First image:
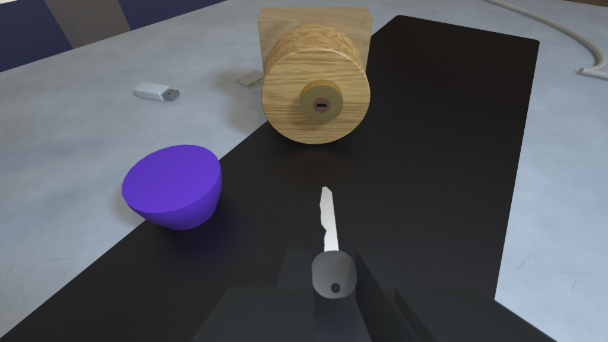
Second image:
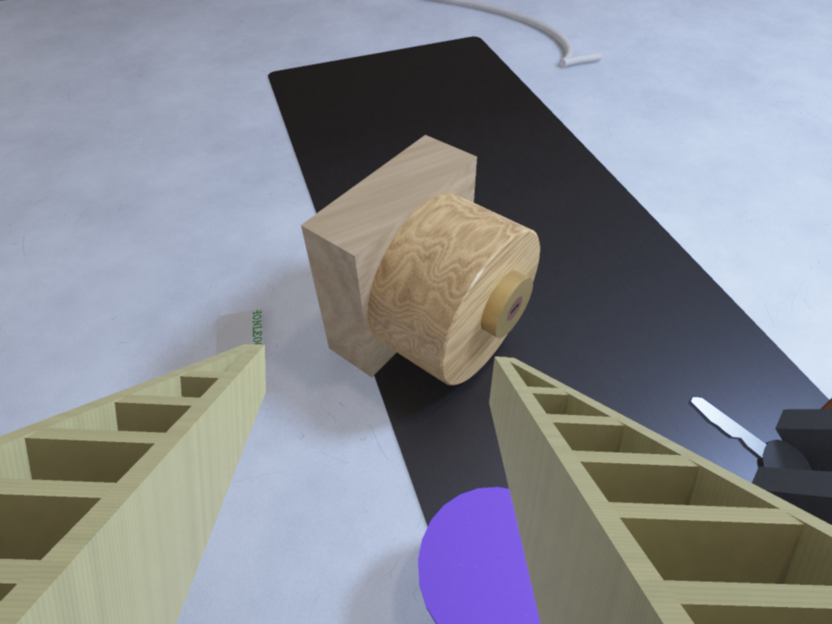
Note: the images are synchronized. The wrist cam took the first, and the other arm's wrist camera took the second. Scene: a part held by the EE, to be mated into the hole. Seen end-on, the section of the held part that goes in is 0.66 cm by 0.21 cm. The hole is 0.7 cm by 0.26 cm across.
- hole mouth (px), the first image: (321, 105)
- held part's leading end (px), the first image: (324, 187)
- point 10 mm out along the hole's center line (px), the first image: (322, 113)
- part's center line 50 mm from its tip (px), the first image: (336, 295)
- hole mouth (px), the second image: (514, 308)
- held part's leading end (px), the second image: (690, 400)
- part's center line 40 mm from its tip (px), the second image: (781, 466)
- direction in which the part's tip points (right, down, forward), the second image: [-0.79, -0.60, 0.13]
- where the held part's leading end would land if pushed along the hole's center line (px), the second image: (513, 305)
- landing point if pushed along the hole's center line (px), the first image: (319, 101)
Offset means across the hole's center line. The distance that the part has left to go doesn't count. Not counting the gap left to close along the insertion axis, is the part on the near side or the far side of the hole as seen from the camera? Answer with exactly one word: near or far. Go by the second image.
near
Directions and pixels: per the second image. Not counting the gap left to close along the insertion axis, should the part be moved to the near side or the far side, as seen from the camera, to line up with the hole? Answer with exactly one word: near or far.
far
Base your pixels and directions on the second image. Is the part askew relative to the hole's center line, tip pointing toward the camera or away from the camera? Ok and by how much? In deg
toward, 17°
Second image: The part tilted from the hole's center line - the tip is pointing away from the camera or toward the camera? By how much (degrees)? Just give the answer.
toward, 17°
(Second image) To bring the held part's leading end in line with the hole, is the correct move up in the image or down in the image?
down
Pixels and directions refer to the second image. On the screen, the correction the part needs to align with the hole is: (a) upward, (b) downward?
(b) downward
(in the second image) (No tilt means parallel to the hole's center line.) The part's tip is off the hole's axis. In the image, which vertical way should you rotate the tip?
Down
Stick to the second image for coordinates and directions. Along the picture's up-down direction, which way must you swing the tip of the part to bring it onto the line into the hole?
Downward
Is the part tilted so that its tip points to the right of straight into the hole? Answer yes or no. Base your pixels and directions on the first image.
no
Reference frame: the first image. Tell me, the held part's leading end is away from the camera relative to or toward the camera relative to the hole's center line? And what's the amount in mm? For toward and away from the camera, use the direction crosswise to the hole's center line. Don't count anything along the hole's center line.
toward, 3.4 mm
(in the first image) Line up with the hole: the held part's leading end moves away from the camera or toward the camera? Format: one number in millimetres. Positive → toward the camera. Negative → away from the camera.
-3.4
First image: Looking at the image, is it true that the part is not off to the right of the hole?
Yes
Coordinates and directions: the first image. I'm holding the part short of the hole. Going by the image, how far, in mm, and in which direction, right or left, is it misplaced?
1.2 mm, left
